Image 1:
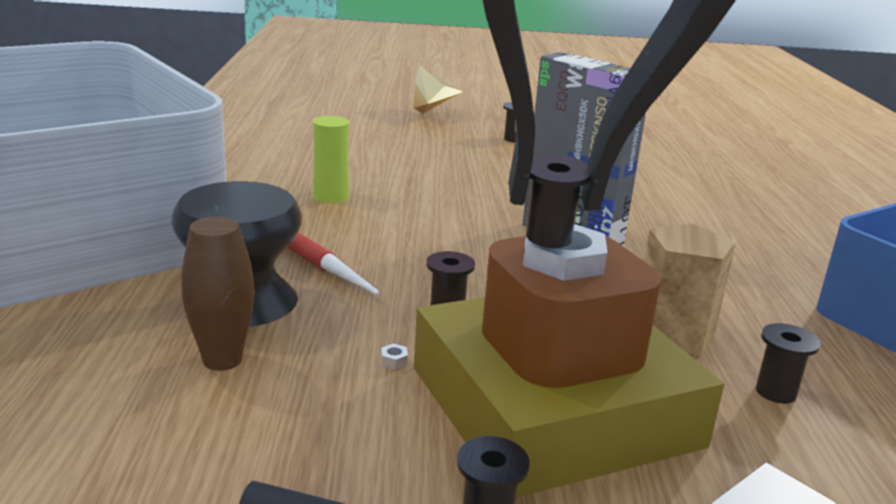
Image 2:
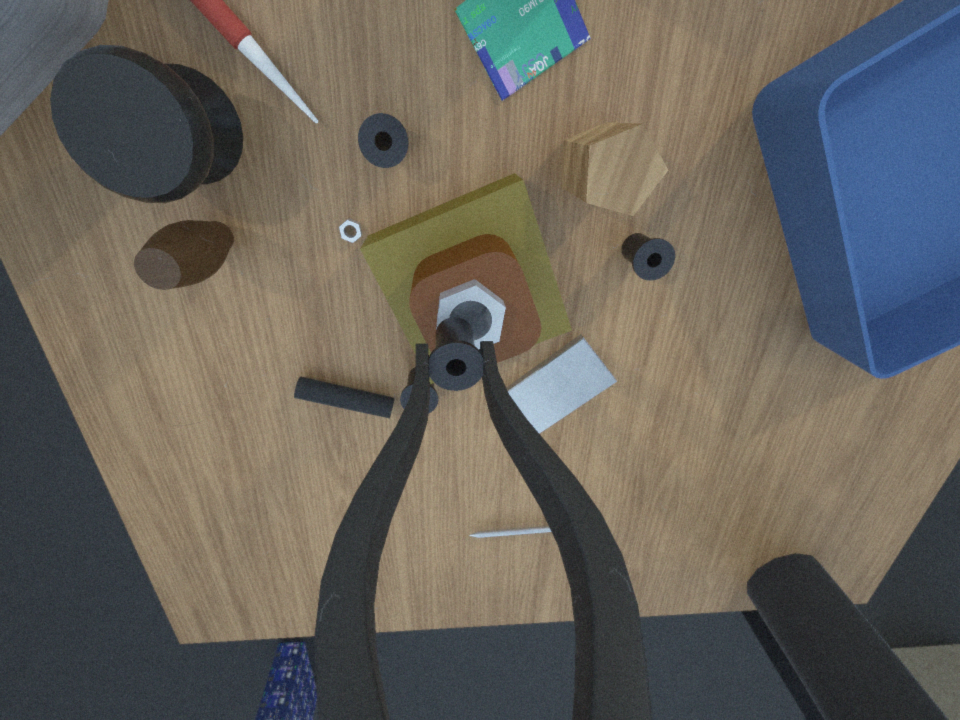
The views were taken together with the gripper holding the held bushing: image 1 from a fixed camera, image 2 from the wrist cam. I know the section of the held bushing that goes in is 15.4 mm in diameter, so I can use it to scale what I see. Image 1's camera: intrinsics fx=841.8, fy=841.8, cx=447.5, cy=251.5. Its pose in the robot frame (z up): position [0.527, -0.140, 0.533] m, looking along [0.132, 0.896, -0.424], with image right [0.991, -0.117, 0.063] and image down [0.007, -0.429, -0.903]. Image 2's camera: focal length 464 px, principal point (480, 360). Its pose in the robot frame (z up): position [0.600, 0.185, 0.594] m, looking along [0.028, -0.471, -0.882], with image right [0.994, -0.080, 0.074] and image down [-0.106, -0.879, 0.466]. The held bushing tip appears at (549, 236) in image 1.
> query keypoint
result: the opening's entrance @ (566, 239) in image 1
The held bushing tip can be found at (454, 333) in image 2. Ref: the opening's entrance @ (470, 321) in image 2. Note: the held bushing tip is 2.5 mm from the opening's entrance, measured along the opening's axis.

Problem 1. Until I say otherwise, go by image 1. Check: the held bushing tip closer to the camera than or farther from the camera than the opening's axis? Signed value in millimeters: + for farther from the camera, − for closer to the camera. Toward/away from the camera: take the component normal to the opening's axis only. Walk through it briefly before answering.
Image 1: tip at (549, 236), opening at (566, 239)
Image 2: tip at (454, 333), opening at (470, 321)
Let g be the gap along the axis, d the offset away from image 1's camera, and s the offset to the right in image 1
s ≈ -5.7 mm
In image 1 it looks 0.0 mm out along the axis: 0.92 g + 0.4 d = 0.0
In image 2 it looks 4.2 mm out along the axis: 0.39 g - 0.87 d + 0.3 s = 4.2
Solving: g = 2.5 mm, d = -5.7 mm
Answer: -5.7

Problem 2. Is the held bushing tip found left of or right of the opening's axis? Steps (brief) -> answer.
Tip at (549, 236), opening at (566, 239)
Gap along the axis ≈ 2.5 mm
Pushed straight in, it lands at (548, 243)
Its miss has a component of 17.2 px left
Scale that way ≈ 3.03 px/mm
Offset = 17.2 / 3.03 = 5.7 mm
Answer: Left

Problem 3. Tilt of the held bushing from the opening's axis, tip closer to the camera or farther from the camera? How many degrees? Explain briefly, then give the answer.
Tip at (549, 236)
20 mm back along its center line: (556, 181)
If it were straight, that would be at (556, 179)
The difference has a component of 1.8 px closer to the camera
At about 1.06 px/mm, that's 1.8 / 1.06 = 1.7 mm
Its tail end leans asin(1.7 / 20) = 5° that way, so its tip points farther from the camera
Answer: Farther, 5°

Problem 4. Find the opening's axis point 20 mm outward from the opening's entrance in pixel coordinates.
(573, 183)

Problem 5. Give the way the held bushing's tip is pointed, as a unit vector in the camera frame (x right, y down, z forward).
[-0.06, 0.86, 0.50]

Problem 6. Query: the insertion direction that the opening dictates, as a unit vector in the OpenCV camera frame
[-0.06, 0.90, 0.42]

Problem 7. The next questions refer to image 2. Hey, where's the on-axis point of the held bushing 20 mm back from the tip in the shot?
(455, 360)

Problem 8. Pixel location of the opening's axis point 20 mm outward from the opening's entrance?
(473, 342)

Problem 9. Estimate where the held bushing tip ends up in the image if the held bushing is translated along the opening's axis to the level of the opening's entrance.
(454, 331)
